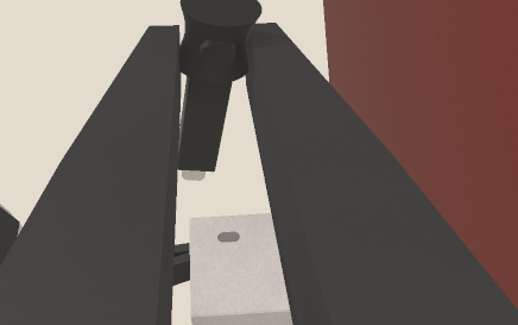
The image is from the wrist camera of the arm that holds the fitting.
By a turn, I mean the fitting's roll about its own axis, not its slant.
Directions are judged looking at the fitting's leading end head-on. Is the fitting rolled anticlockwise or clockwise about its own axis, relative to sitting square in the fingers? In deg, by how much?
0°
